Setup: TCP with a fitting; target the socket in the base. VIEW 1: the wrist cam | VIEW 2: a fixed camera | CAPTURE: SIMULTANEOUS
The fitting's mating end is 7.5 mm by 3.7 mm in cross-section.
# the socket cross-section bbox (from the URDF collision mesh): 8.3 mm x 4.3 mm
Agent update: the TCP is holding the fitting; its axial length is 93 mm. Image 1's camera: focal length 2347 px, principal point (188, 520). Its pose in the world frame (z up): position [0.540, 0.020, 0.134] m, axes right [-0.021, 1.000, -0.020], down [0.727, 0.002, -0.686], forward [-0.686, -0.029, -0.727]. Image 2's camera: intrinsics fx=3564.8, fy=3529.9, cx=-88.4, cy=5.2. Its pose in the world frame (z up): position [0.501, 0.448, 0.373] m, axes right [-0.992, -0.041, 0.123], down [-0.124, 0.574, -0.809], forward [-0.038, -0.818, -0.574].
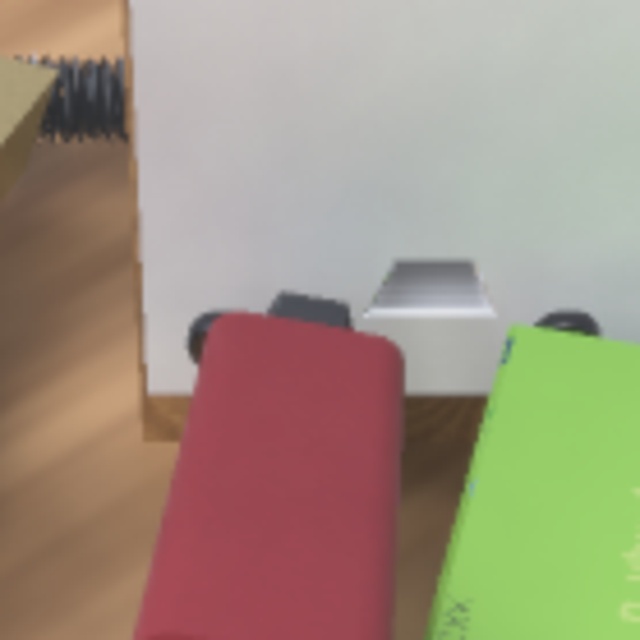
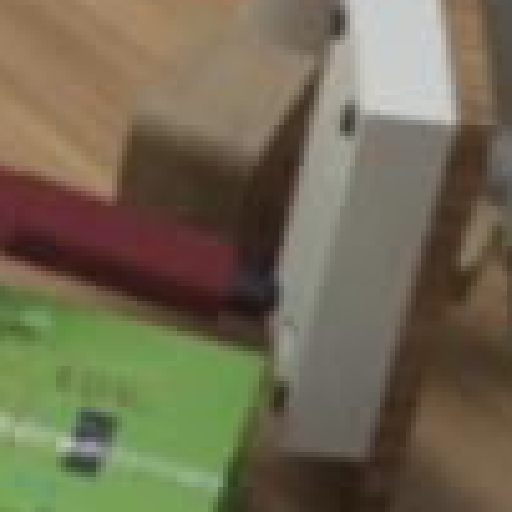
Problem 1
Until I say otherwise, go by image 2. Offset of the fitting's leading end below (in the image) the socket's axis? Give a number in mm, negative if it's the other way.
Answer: -5

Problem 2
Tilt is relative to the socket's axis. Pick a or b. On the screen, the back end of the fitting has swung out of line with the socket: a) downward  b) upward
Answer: b

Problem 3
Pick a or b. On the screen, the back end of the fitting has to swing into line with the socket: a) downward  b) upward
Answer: a

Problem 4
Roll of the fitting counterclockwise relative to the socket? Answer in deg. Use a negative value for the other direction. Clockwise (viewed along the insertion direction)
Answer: -8

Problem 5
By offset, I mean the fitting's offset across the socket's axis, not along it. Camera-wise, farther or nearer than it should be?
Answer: Farther

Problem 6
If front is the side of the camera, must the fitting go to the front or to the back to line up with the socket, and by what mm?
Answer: To the front, 7 mm.

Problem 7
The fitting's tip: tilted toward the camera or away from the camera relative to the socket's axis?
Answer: away

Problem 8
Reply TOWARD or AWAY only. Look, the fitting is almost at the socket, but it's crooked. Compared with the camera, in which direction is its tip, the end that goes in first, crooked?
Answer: AWAY
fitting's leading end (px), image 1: (309, 318)
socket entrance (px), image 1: (432, 288)
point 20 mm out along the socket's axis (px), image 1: (448, 498)
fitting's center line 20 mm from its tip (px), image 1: (285, 486)
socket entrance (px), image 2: (287, 336)
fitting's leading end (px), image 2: (265, 299)
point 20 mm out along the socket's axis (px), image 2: (157, 320)
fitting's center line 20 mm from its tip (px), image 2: (143, 257)
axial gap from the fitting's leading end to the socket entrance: 3 mm
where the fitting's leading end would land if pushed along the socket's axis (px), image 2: (284, 301)
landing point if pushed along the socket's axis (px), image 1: (309, 289)

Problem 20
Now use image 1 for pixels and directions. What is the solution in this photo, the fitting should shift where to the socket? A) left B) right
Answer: B

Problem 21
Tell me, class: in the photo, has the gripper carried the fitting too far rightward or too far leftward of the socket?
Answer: It has carried it too far leftward.
